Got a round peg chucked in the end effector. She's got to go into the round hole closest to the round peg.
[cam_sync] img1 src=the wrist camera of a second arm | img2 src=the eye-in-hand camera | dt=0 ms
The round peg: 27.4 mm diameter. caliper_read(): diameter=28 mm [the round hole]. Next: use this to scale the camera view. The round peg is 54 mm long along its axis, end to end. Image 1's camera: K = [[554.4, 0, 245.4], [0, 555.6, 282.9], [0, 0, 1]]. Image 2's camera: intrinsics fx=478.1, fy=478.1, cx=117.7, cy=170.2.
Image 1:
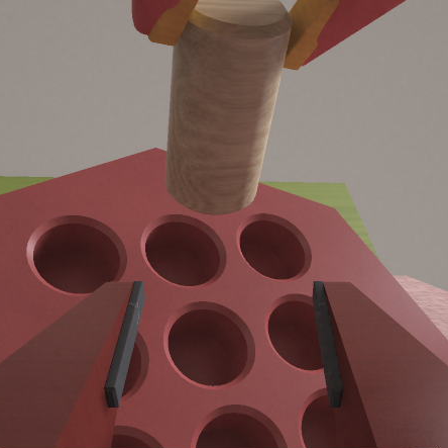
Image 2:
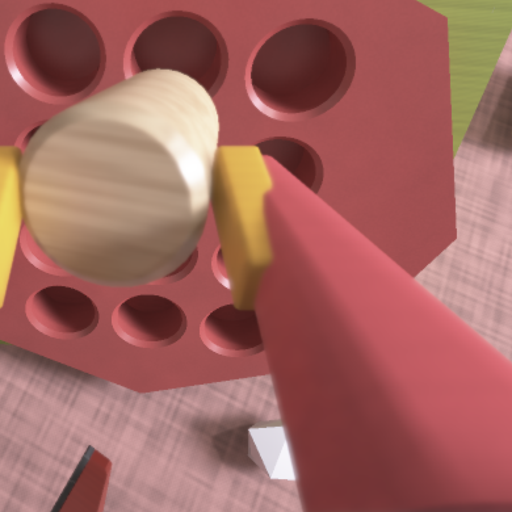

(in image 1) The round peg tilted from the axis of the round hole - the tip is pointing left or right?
Right

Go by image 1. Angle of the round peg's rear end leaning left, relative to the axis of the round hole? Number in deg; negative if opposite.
14

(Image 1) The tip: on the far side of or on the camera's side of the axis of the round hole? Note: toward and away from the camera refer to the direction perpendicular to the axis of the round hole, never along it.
Camera's side

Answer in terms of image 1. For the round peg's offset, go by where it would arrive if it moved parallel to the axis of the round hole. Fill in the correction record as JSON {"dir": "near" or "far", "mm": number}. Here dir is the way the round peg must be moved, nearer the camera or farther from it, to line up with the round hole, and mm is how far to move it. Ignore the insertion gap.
{"dir": "far", "mm": 4.9}

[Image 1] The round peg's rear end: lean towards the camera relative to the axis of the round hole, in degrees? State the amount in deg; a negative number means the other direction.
-6
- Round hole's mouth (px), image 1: (184, 249)
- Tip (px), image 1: (210, 189)
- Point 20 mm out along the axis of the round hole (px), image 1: (200, 216)
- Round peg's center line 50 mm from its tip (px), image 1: (233, 20)
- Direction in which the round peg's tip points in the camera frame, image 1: [-0.16, 0.67, 0.73]
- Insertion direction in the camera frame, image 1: [-0.35, 0.51, 0.78]
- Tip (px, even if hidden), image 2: (160, 126)
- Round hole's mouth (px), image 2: (175, 64)
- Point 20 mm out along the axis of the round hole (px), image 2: (176, 87)
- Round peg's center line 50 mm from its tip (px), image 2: (111, 194)
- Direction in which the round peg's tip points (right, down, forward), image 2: [0.22, -0.28, 0.93]
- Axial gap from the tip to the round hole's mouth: 38.2 mm
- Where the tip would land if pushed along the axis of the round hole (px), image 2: (162, 74)
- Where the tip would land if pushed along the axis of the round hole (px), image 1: (177, 258)

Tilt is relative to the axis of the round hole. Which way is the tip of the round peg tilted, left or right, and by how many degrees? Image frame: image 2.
Right, 7 degrees

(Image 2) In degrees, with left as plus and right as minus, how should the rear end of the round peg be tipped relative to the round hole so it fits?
-7°

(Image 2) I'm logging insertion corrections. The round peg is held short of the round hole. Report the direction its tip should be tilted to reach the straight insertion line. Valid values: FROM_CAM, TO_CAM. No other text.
TO_CAM

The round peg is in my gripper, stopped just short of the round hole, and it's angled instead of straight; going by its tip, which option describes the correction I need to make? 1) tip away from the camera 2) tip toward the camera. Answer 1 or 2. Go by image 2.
2
